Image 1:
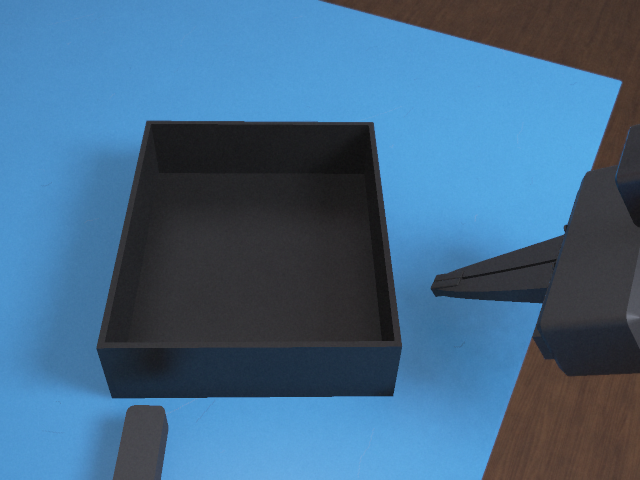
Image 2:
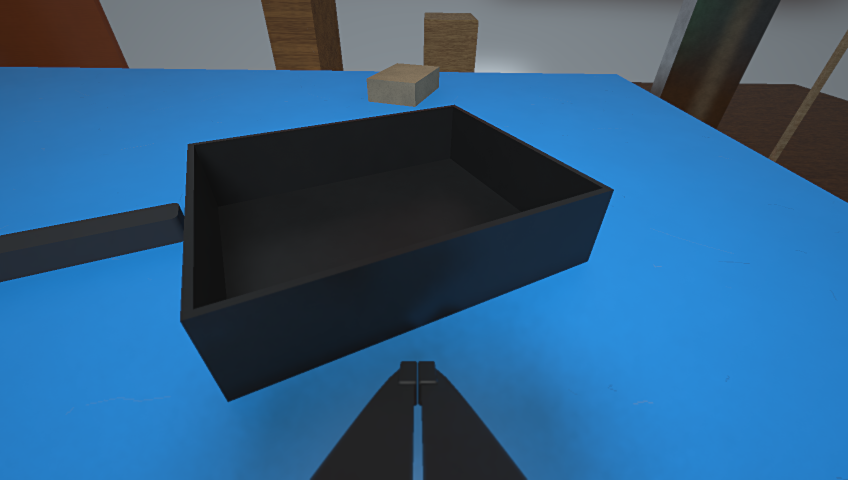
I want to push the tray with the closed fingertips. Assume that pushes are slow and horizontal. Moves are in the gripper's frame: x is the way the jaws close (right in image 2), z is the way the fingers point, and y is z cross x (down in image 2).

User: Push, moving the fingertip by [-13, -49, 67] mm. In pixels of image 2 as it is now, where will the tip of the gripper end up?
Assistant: [394, 246]

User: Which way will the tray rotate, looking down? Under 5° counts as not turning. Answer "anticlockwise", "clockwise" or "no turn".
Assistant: no turn

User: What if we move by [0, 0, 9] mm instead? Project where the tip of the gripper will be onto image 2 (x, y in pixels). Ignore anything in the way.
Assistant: [417, 363]

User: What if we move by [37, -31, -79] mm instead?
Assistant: [612, 360]
